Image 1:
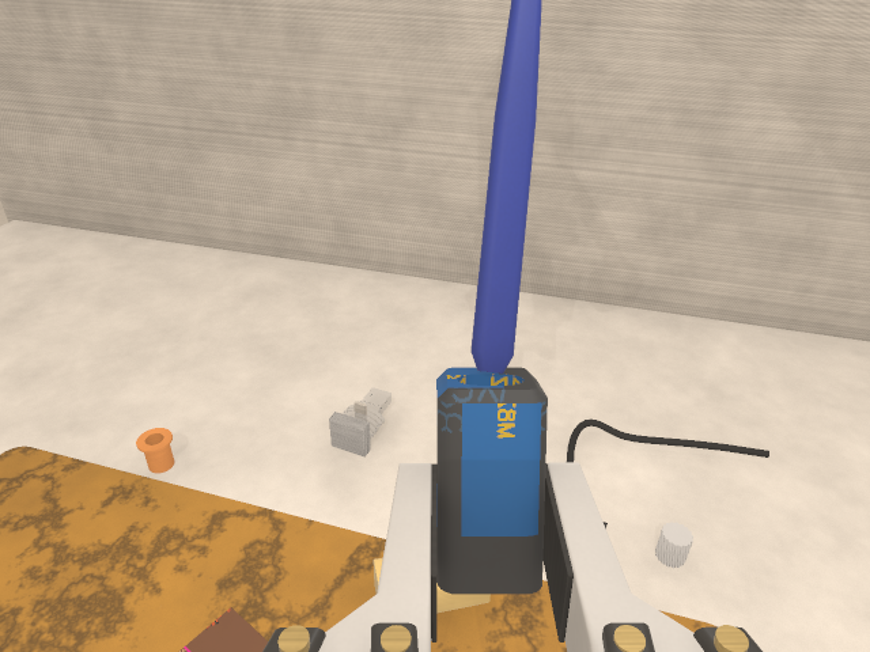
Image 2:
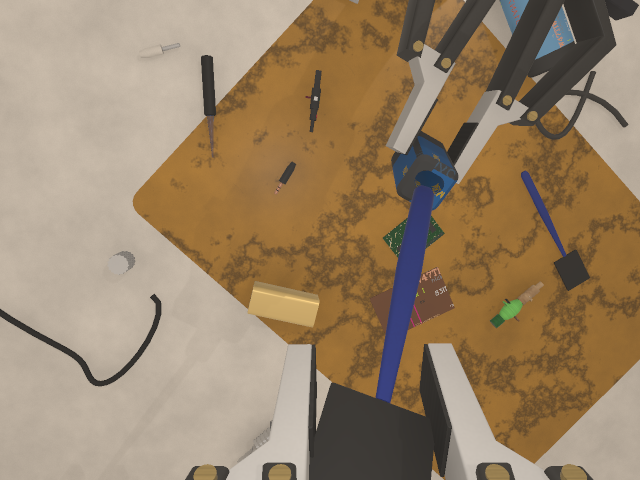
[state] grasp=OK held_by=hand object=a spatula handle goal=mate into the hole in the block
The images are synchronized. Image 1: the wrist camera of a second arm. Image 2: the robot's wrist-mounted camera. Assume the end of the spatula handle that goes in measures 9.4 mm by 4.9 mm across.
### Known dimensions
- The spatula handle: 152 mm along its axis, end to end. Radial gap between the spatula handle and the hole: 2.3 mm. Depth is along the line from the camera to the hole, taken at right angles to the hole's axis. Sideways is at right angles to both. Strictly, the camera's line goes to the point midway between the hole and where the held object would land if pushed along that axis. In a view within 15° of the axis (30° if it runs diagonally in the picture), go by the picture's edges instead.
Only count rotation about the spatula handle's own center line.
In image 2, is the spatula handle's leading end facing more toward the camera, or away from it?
Away
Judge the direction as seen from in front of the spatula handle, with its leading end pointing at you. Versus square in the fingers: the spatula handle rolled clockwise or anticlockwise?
Anticlockwise
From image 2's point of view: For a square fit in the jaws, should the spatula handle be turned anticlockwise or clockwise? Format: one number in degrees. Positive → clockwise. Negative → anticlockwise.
-13
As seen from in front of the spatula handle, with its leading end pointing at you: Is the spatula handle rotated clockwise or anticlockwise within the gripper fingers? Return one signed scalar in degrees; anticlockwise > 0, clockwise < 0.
+13
